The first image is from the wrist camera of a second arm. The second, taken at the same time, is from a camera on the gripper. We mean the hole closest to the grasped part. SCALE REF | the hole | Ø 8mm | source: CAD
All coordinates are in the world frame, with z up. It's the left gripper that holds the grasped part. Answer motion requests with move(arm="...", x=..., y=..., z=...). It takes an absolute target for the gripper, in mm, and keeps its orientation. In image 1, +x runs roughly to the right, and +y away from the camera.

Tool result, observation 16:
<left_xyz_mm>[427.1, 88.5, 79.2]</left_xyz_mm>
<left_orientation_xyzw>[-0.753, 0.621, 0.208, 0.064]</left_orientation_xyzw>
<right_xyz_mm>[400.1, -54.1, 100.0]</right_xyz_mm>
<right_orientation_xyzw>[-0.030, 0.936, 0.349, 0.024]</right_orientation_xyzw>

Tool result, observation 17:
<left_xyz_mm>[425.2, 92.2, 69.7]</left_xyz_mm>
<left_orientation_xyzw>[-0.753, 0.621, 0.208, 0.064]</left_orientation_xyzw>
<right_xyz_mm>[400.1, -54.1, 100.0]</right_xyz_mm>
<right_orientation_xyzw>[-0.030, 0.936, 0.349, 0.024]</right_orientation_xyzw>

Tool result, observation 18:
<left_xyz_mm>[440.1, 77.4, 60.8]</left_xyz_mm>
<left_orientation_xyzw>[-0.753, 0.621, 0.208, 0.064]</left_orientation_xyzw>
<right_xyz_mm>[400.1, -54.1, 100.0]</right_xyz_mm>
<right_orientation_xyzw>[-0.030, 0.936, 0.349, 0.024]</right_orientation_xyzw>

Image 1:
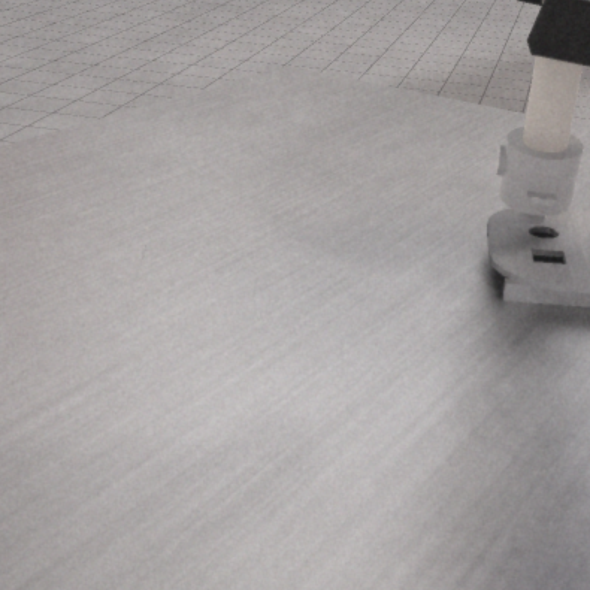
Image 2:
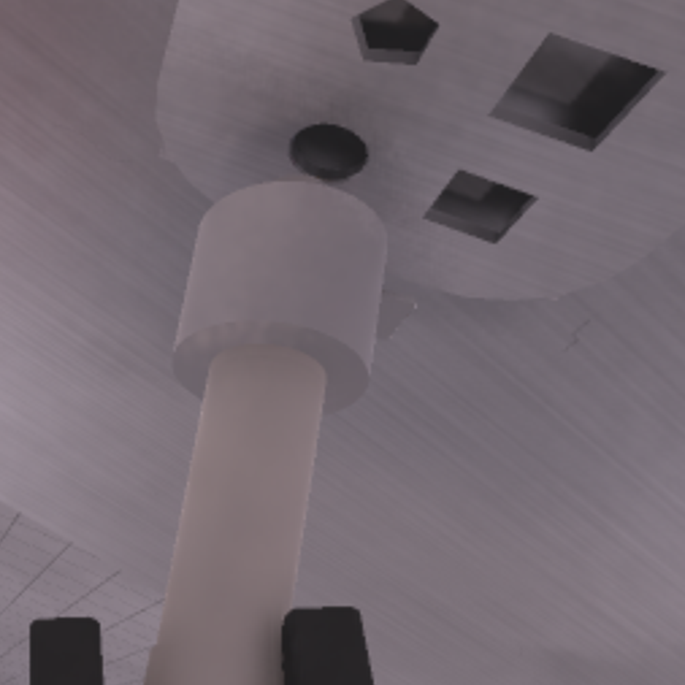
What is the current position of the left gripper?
[440.1, 77.4, 60.8]

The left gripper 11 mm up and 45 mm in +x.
move(arm="left", x=485.1, y=77.4, z=71.8)
